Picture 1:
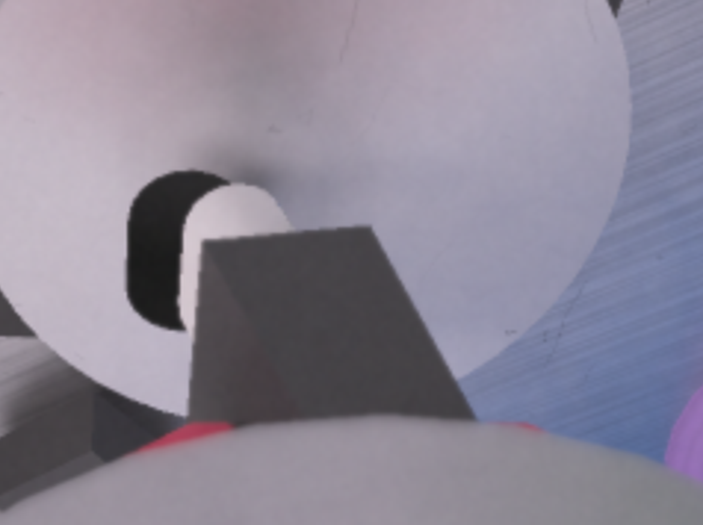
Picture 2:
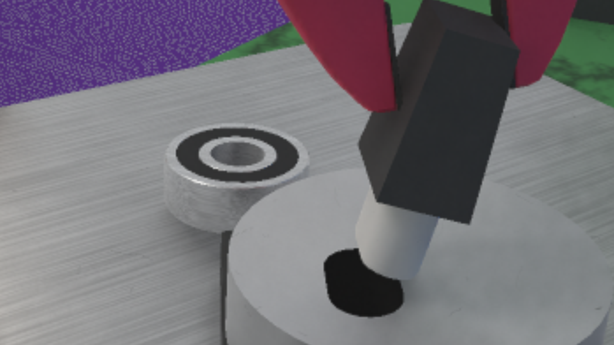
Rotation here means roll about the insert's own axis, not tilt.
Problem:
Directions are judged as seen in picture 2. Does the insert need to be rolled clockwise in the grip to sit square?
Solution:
No
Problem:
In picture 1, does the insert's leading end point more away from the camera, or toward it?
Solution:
Away
